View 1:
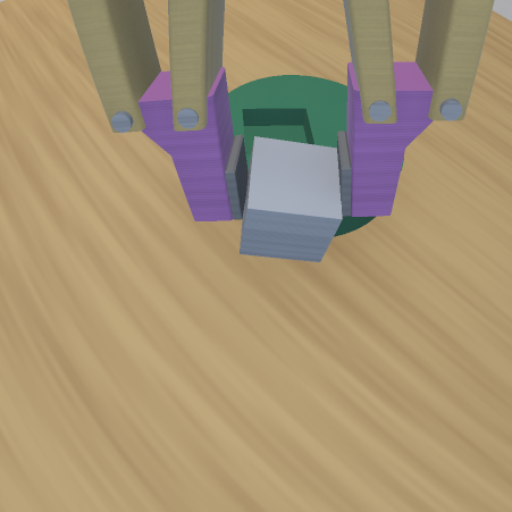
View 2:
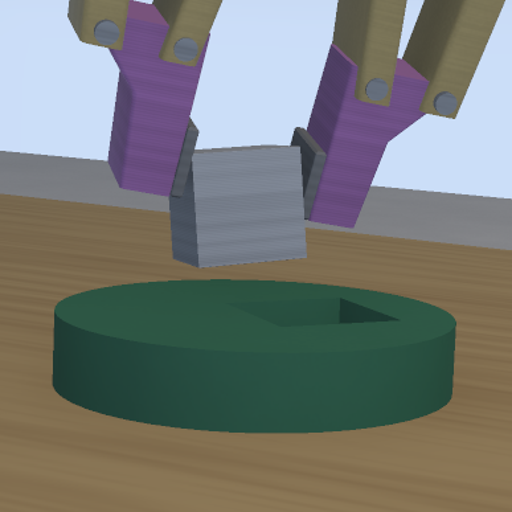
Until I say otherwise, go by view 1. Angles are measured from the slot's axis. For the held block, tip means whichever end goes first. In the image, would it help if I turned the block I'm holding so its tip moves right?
Yes
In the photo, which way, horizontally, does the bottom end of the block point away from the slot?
Left
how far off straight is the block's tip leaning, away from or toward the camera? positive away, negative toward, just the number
+4°
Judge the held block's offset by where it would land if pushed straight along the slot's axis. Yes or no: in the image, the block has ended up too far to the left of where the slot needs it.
No
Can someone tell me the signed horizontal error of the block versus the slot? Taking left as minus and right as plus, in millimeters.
+4.4 mm
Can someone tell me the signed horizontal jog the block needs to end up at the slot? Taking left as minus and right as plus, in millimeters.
-4.4 mm
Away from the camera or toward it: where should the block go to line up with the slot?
Away from it
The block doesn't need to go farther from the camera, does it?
Yes, it does.
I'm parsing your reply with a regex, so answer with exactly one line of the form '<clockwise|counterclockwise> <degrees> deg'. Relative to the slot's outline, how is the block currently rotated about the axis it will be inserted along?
clockwise 8 deg
